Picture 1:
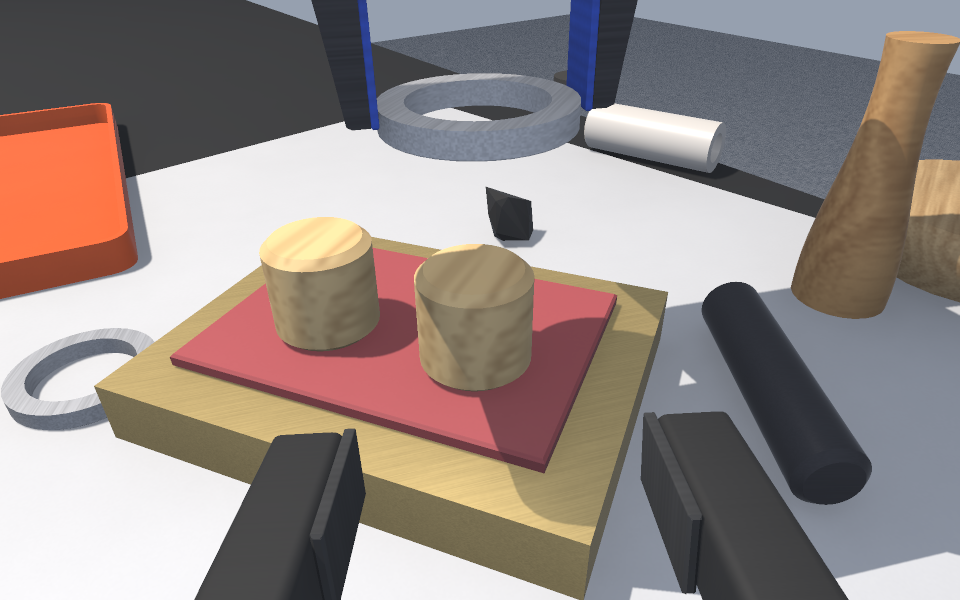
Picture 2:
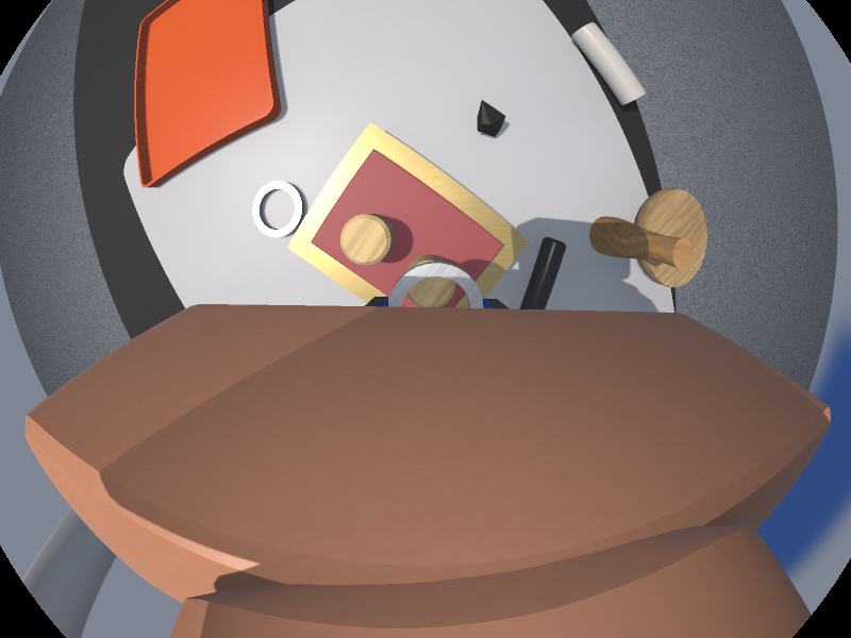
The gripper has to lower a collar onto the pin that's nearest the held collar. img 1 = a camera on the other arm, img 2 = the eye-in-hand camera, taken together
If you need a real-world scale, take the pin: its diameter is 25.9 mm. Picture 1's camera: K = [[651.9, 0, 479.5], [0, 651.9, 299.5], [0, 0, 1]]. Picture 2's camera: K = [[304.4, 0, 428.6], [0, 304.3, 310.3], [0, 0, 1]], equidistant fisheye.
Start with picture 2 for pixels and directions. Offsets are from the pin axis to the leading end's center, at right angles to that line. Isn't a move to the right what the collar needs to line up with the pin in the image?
No
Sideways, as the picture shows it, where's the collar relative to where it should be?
Too far right
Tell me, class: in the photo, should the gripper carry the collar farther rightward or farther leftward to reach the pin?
It should carry it farther leftward.
